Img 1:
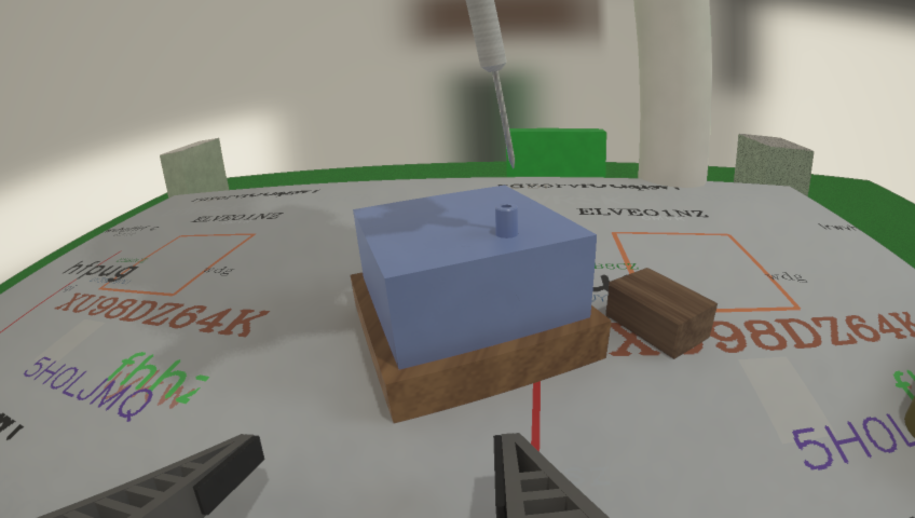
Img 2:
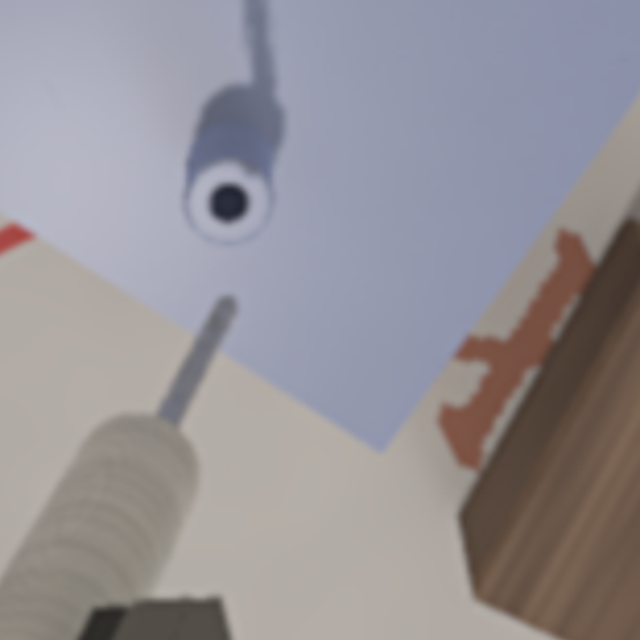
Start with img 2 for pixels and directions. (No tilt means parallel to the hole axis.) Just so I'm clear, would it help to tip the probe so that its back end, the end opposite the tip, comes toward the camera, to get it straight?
No
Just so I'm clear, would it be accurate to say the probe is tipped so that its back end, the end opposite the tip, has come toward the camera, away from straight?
Yes
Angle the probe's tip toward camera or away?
toward
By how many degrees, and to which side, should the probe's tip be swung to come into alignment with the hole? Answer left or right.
10 degrees, left
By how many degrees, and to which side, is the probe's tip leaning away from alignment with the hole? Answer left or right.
10 degrees, right
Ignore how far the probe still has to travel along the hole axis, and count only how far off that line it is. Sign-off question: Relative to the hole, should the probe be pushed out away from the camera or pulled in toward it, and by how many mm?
In toward the camera, 2.6 mm
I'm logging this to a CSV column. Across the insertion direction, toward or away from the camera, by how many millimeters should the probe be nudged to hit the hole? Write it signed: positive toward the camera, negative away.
2.6
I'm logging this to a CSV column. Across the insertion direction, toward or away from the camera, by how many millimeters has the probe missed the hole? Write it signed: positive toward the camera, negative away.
-2.6
